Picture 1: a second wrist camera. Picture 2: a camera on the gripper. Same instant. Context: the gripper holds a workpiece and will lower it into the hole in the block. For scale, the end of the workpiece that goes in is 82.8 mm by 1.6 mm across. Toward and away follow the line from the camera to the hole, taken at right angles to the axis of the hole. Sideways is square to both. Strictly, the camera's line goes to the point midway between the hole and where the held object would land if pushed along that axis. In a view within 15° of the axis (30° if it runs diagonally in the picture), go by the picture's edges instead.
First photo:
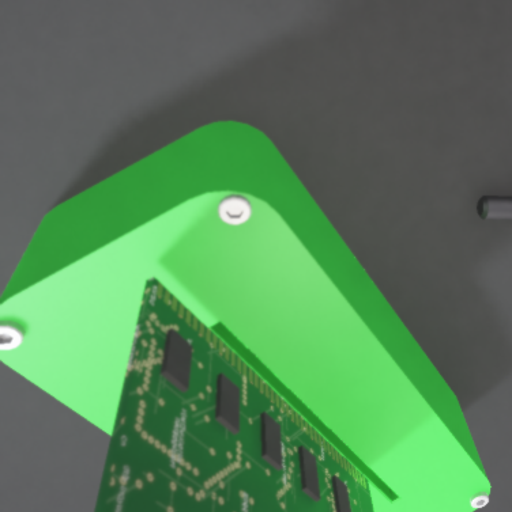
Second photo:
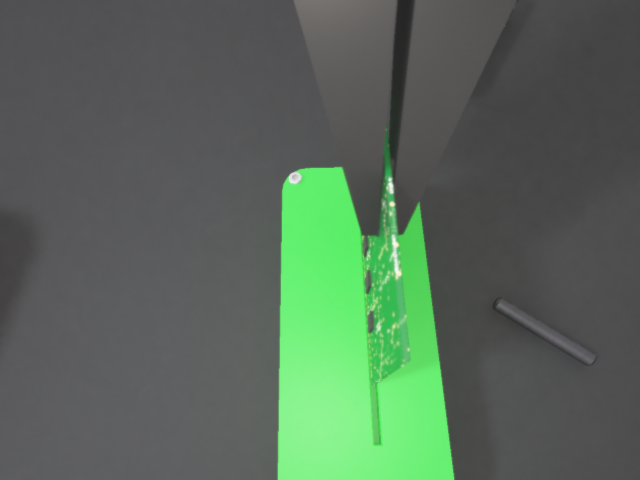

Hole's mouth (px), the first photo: (320, 427)
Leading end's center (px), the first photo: (277, 397)
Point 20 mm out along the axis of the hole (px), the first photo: (331, 505)
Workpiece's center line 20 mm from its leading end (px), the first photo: (282, 479)
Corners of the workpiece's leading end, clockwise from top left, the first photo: (153, 286), (161, 281), (364, 476), (359, 479)
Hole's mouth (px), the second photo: (369, 321)
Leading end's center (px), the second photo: (366, 272)
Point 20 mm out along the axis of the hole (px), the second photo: (375, 308)
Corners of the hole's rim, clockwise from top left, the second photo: (360, 224), (366, 224), (381, 440), (374, 440)
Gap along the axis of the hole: 2.7 mm
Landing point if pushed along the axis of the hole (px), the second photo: (365, 274)
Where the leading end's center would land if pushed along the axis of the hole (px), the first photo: (276, 388)

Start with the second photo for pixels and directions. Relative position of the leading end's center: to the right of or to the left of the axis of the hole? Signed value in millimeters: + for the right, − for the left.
-7.6

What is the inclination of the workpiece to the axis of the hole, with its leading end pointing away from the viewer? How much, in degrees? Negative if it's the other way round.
-0.1

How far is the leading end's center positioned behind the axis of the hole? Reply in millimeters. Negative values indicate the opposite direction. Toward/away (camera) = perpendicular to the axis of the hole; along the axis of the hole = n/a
17.0

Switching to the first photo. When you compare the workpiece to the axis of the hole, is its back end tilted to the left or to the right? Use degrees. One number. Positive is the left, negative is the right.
-0.1
